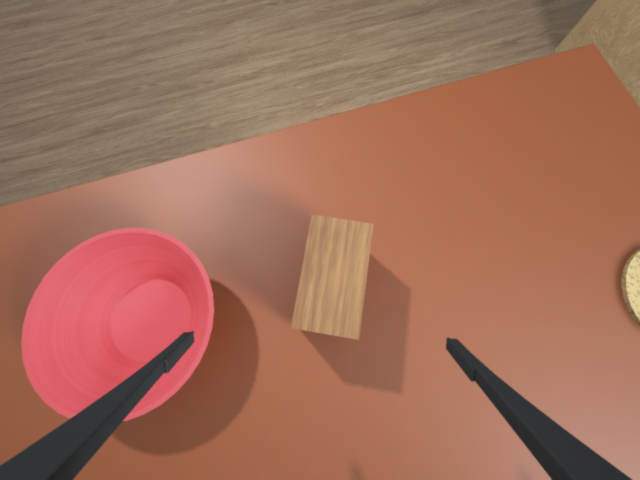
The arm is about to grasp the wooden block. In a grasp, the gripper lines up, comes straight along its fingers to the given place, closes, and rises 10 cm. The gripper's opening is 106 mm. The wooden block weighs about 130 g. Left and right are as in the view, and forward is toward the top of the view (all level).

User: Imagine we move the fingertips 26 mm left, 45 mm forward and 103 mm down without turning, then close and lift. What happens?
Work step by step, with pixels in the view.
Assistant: Open fingertips: [219, 272] and [353, 275]
Their height above the table: 27 mm
Way in: a finger hits the wooden block at [360, 294].
Answer: A finger hits the wooden block on the way in.

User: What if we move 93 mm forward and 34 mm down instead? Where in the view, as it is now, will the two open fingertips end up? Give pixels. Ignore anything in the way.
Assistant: [233, 175] and [406, 179]

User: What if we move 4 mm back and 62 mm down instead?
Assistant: [233, 339] and [406, 344]
